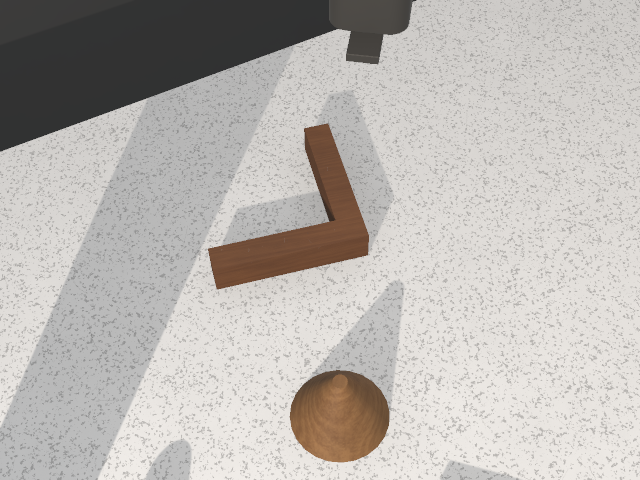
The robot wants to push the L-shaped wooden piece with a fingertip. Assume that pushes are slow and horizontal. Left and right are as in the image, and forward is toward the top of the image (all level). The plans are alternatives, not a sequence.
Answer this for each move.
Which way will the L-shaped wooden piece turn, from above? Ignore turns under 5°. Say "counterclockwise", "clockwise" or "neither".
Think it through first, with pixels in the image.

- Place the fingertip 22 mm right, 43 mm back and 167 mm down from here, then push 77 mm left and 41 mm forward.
Center of mass: [309, 218]
Path: [394, 256] to [295, 214]
Looking along the push, its line passes 1 mm left of the center of mass.
That leaves almost no lever to turn it.
Answer: neither

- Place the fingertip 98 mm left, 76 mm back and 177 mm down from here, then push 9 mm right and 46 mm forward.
Center of mass: [309, 218]
Path: [237, 299] to [252, 249]
Looking along the push, its line passes 39 mm left of the center of mass.
Pushing on the left turns it clockwise.
Answer: clockwise

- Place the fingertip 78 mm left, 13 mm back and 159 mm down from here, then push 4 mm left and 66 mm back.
Center of mass: [309, 218]
Path: [265, 219] to [257, 290]
Looking along the push, its line passes 34 mm right of the center of mass.
Pushing on the right turns it counterclockwise.
Answer: counterclockwise

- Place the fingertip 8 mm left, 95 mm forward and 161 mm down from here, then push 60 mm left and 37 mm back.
Center of mass: [309, 218]
Path: [352, 117] to [280, 151]
Looking along the push, its line passes 68 mm right of the center of mass.
Pushing on the right turns it counterclockwise.
Answer: counterclockwise

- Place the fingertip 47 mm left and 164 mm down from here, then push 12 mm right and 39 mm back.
Center of mass: [309, 218]
Path: [304, 209] to [319, 249]
Looking along the push, its line passes 1 mm right of the center of mass.
That leaves almost no lever to turn it.
Answer: neither
